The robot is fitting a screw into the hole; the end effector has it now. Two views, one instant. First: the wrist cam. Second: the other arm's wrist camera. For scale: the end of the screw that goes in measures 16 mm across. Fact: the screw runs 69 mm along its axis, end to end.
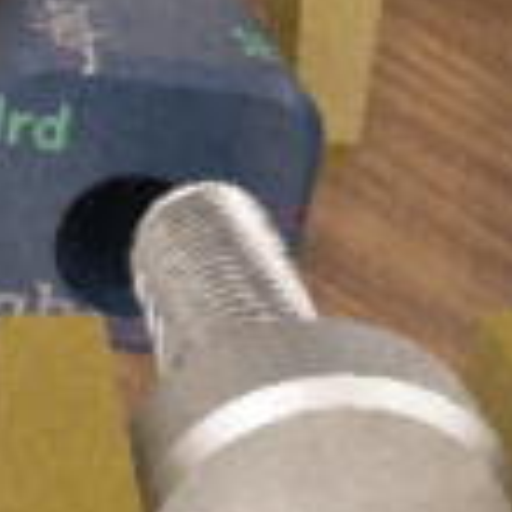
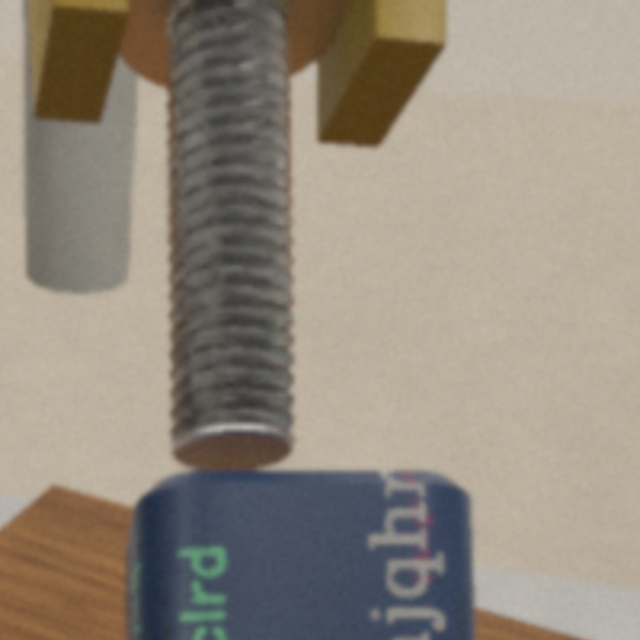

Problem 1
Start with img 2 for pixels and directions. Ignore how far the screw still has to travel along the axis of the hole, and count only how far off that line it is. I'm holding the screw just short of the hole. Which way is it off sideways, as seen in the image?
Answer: Left.

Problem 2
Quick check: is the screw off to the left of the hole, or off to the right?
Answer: It's off to the left.

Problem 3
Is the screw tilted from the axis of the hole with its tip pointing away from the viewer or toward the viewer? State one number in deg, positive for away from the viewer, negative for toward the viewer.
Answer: +1

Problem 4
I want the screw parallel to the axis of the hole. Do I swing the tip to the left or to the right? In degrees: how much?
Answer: 0 degrees

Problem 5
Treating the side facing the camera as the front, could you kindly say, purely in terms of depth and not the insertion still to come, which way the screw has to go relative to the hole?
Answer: Toward the back

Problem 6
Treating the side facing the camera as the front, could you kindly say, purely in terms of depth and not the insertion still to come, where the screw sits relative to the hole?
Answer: In front of it

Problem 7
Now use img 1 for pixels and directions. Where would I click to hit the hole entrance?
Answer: [130, 247]

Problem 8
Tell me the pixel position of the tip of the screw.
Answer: [203, 249]

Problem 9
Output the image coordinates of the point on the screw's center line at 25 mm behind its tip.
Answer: [237, 339]

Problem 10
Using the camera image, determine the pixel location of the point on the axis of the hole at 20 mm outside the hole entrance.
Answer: [147, 315]

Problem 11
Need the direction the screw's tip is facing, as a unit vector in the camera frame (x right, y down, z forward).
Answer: [0.02, -0.45, 0.89]

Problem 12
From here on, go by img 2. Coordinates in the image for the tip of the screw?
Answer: [232, 453]

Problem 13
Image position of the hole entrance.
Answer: [282, 519]

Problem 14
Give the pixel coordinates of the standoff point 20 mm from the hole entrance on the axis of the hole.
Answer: [280, 368]

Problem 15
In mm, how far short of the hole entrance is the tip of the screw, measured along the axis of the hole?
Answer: 7.4 mm

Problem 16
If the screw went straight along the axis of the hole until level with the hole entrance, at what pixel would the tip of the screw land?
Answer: [233, 511]

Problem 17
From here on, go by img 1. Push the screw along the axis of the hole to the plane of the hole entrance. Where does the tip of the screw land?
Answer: [194, 226]

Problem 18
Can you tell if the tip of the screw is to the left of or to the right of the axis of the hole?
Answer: Right

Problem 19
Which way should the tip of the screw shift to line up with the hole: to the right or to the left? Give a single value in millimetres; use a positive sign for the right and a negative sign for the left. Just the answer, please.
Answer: -7.5
